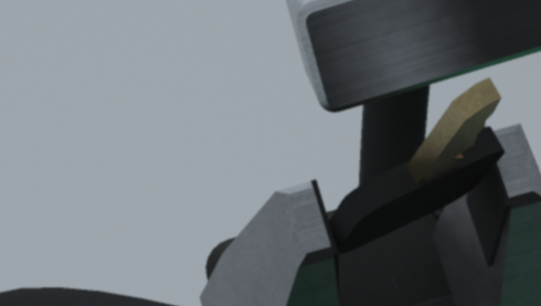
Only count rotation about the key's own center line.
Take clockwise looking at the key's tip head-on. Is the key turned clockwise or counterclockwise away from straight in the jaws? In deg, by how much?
counterclockwise, 12°

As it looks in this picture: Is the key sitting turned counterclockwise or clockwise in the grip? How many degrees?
counterclockwise, 12°

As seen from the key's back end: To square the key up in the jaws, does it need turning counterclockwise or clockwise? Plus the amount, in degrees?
counterclockwise, 12°

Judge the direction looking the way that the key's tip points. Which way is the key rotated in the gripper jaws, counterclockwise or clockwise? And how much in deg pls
clockwise, 12°
